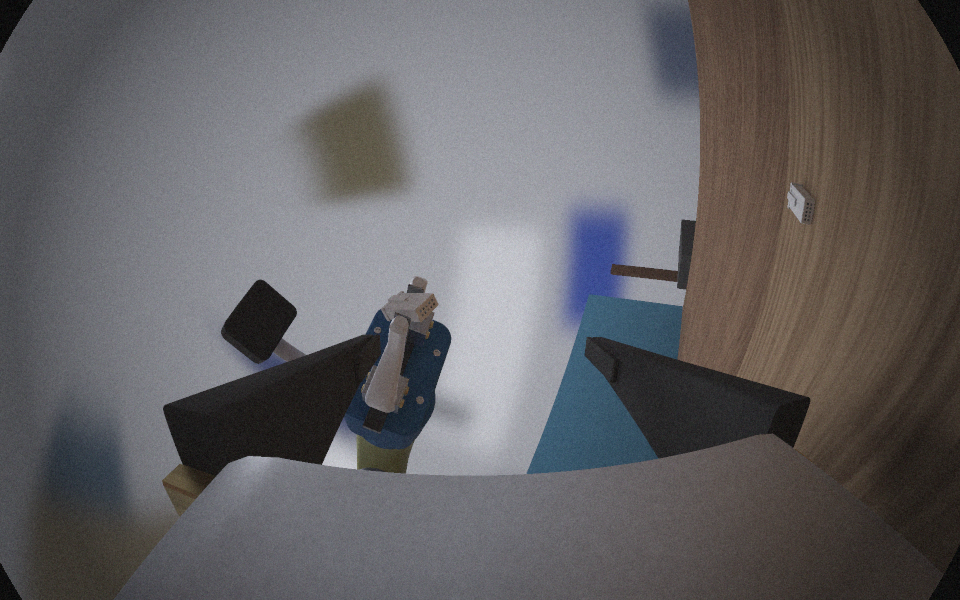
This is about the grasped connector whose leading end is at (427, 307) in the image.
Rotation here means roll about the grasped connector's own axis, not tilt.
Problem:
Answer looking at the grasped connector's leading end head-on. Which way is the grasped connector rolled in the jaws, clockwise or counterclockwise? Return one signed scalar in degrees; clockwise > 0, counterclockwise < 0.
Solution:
16
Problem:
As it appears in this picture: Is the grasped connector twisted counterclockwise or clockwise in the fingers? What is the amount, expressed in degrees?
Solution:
16 degrees clockwise
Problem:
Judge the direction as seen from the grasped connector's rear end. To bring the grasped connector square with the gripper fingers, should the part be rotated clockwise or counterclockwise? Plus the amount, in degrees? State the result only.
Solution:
16 degrees clockwise
